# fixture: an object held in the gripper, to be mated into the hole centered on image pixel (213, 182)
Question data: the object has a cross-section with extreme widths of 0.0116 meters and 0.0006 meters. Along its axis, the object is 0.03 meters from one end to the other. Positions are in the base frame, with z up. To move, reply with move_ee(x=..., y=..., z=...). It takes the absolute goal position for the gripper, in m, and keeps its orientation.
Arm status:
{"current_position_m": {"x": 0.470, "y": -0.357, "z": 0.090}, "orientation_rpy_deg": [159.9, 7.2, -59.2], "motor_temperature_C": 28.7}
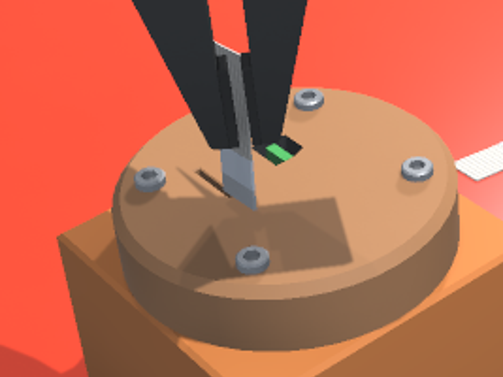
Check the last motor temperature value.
28.7 C
